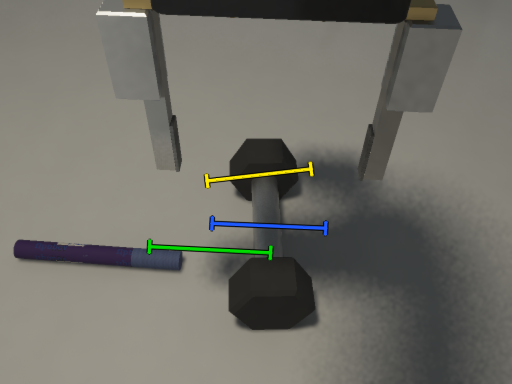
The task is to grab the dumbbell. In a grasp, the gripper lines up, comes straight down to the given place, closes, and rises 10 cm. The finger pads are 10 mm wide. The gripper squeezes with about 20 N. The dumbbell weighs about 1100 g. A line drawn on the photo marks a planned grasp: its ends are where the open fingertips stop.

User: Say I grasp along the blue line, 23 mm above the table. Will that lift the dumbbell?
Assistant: Yes
